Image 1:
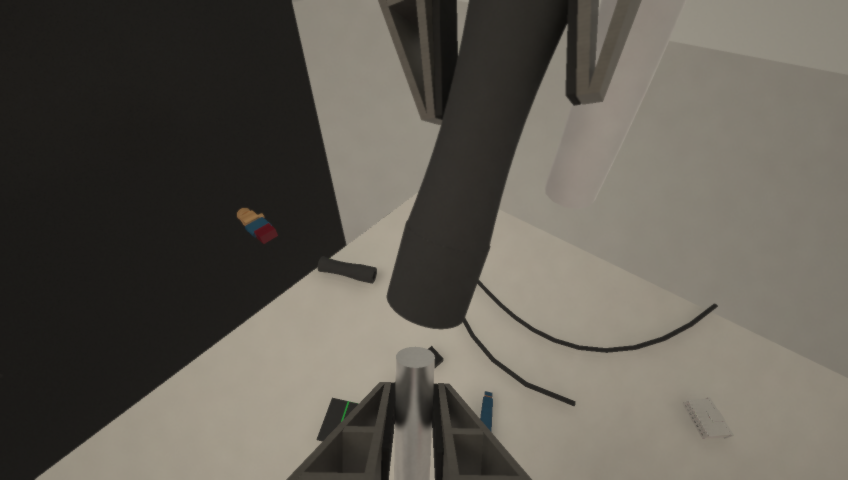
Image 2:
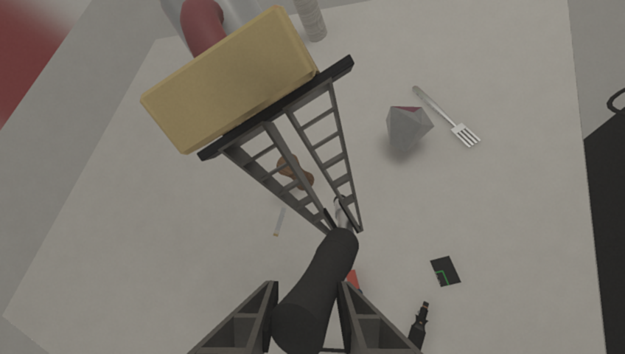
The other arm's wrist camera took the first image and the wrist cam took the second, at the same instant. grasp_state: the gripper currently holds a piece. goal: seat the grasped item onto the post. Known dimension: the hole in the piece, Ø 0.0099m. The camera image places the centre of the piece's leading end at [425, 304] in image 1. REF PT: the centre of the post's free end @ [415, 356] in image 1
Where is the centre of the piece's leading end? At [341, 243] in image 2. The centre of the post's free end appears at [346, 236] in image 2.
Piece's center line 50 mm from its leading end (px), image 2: [309, 304]
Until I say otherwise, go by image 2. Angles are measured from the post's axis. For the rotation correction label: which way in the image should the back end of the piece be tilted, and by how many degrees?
Right, 15°
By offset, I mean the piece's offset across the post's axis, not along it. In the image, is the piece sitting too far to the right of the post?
No
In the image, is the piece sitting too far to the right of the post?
No
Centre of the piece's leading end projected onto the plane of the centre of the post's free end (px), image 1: [423, 365]
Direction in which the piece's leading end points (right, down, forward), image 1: [-0.26, 0.91, 0.32]
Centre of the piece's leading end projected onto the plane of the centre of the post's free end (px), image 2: [340, 232]
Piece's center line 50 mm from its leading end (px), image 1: [500, 65]
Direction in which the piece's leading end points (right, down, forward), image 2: [0.33, -0.16, 0.93]
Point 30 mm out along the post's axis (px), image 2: [351, 261]
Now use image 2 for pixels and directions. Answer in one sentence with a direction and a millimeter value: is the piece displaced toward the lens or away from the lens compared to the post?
It is displaced 2.8 mm toward the lens.
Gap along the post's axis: 0.0151 m
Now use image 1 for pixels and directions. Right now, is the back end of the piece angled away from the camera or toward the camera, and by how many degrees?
Toward the camera, 8 degrees
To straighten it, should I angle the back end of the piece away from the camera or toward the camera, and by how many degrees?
Away from the camera, 8 degrees
